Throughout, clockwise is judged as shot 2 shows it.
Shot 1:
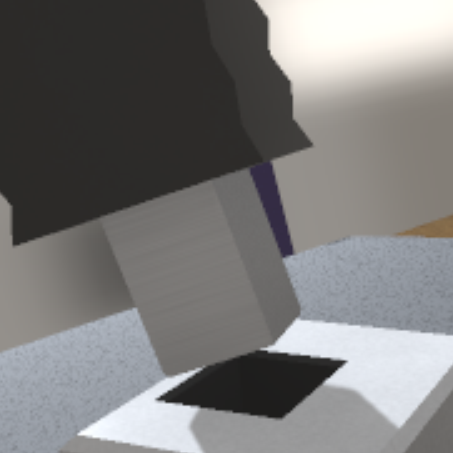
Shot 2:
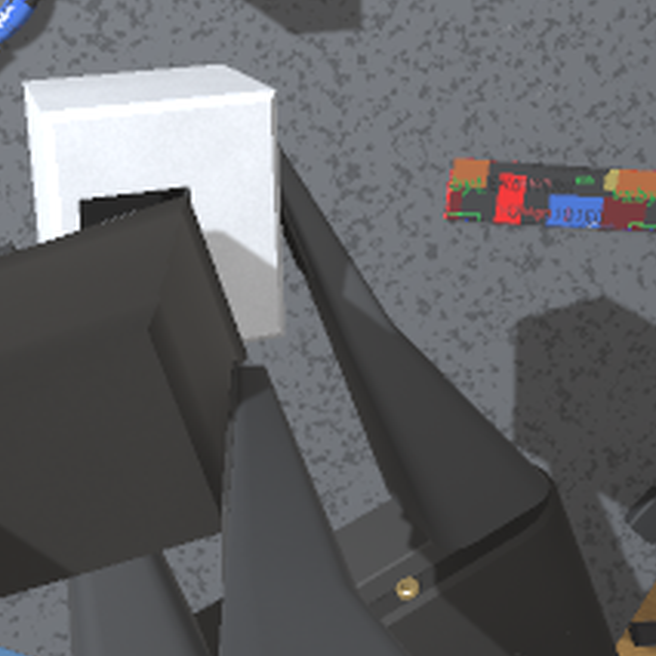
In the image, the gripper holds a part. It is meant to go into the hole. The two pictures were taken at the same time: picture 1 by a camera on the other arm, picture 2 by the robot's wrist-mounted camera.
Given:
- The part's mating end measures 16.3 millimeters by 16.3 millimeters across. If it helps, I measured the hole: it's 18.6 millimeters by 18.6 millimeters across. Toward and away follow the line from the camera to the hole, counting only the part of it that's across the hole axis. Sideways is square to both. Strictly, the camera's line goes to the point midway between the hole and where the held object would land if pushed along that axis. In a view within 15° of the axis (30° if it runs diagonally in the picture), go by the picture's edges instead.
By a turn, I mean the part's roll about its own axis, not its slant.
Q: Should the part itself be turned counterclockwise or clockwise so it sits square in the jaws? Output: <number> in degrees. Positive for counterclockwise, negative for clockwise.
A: -18.8
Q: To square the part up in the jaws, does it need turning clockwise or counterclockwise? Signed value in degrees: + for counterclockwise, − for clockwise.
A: -18.8
